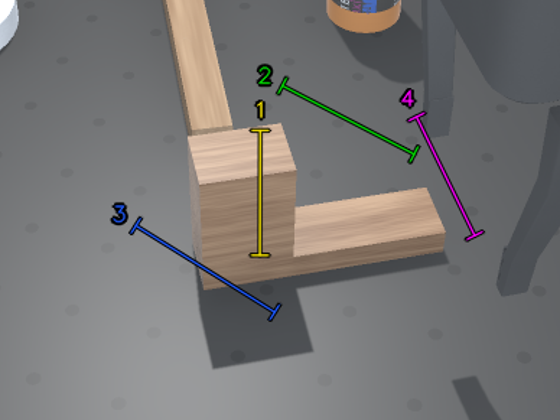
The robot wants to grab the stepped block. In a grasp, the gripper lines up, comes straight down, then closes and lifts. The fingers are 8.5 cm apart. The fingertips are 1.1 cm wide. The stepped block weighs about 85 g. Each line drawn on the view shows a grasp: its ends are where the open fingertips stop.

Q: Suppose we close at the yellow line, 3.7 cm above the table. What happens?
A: It's held firmly, and lifts cleanly.
